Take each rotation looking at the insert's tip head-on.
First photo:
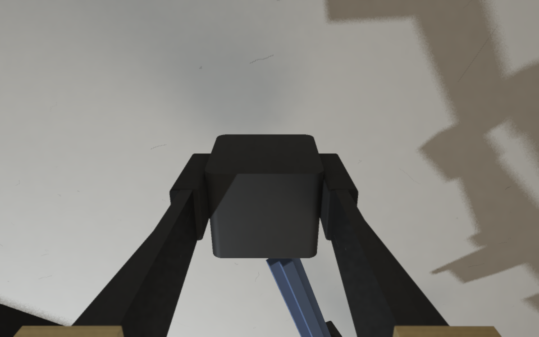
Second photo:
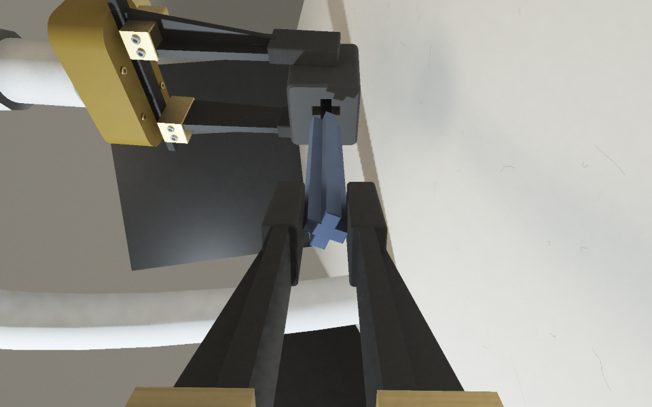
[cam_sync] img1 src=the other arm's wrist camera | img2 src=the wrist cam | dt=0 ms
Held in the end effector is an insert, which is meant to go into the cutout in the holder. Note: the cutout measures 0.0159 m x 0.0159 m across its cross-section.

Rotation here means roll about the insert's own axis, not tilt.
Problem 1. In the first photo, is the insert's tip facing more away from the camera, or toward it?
Toward
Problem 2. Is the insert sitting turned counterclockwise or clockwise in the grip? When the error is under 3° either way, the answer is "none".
Counterclockwise
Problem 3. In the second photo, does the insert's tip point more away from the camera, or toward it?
Away
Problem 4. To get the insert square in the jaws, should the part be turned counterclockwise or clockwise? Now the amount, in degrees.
Clockwise, 22°
